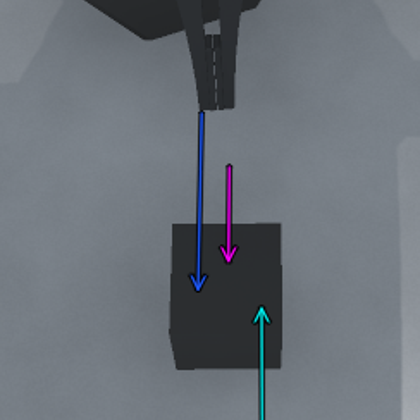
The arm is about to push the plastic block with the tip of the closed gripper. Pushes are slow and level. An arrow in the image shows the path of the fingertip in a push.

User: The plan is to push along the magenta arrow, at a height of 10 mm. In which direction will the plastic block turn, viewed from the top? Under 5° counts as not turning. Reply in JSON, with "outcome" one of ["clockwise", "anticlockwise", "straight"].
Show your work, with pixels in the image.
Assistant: The push goes from (229, 166) to (228, 261).
In the image, it goes mostly down.
The center of mass is at (227, 298). Projected to the push's height, it's at (228, 302).
The push's line passes through the center of mass.
Pushing down, through the center of mass, slides it with almost no turn.
Answer: {"outcome": "straight"}
